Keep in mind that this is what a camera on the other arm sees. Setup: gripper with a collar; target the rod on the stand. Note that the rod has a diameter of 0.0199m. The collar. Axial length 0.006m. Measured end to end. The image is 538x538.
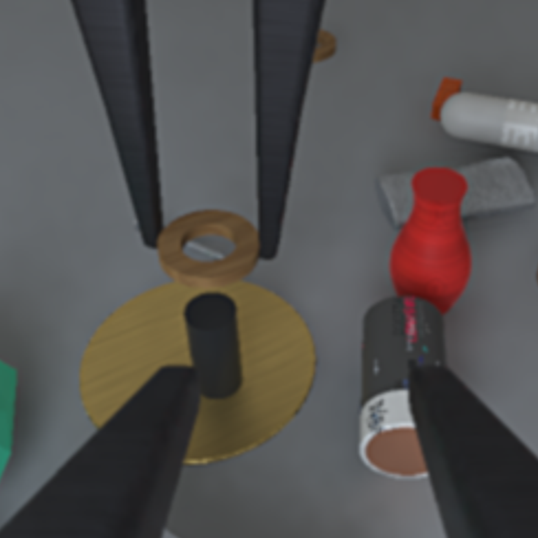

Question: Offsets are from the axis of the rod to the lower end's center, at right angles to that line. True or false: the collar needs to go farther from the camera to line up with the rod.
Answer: False
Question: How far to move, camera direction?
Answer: 10.9 mm toward the camera.
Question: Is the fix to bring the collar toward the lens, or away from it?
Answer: Toward the lens, 10.9 mm.
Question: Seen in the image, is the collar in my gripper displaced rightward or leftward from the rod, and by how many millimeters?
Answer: Rightward, 2.3 mm
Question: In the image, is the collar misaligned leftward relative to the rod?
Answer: No
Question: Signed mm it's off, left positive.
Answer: -2.3 mm
